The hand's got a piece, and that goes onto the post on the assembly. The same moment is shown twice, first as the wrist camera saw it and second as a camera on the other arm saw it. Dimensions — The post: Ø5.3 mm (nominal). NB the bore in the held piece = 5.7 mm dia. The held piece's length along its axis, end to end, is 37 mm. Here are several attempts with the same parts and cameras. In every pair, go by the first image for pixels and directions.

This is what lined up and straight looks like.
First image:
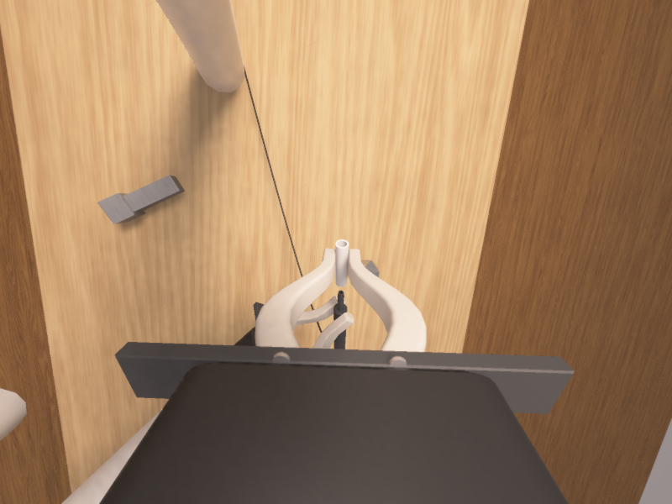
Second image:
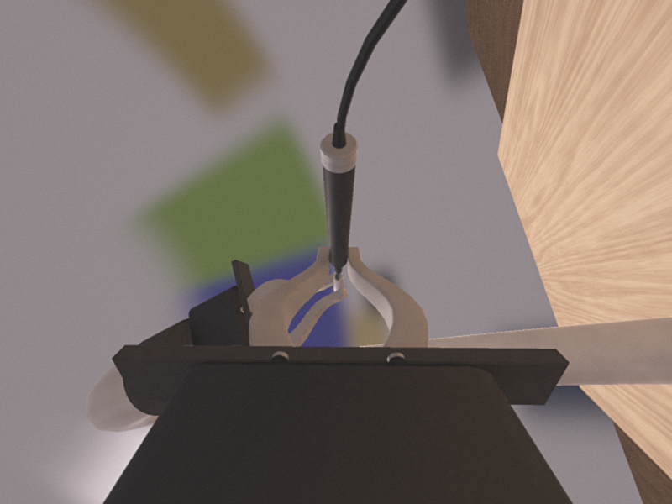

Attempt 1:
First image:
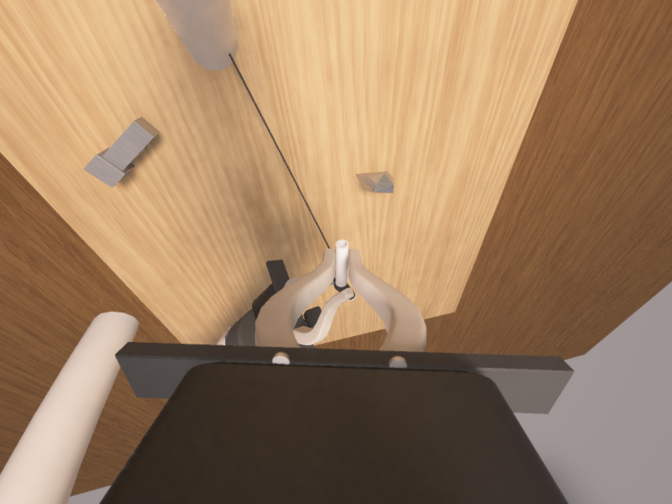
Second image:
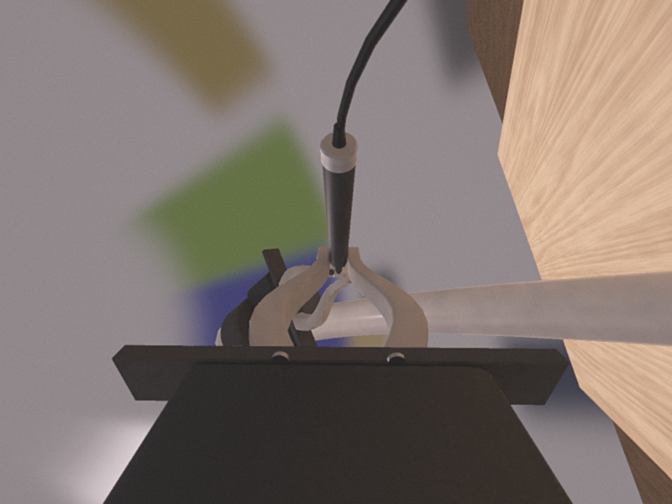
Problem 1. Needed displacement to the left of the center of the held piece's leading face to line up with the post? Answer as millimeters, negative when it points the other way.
5.4

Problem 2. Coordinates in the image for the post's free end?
[336, 280]

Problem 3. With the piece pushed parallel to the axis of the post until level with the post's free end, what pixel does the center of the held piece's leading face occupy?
[343, 285]
